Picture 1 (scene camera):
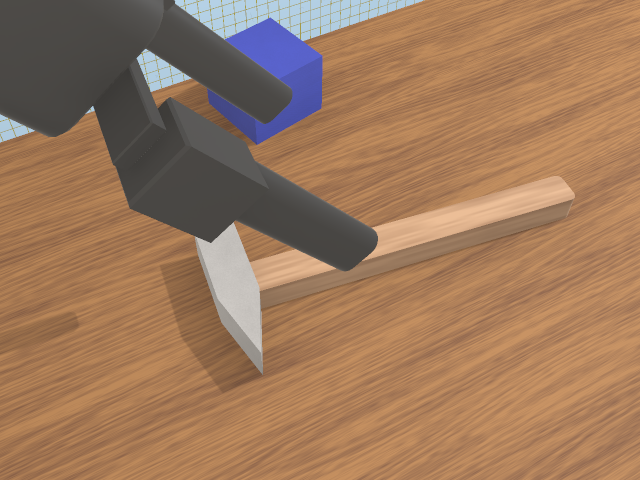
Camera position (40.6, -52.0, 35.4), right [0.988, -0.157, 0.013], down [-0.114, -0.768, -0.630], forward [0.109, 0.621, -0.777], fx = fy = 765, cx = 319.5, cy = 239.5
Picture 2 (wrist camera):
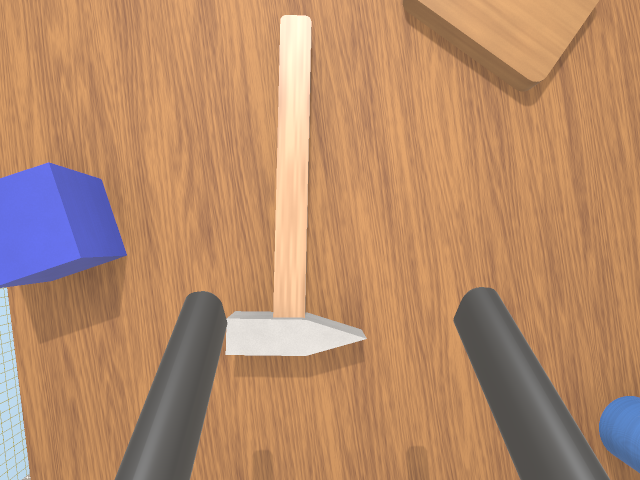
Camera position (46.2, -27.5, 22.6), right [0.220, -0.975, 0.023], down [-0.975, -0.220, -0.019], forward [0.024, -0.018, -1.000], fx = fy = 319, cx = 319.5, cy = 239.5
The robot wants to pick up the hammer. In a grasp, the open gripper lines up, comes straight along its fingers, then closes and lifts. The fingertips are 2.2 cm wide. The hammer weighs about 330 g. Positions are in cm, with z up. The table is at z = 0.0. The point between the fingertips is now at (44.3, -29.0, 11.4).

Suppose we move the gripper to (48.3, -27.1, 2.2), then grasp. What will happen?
It slips out as the fingers close.
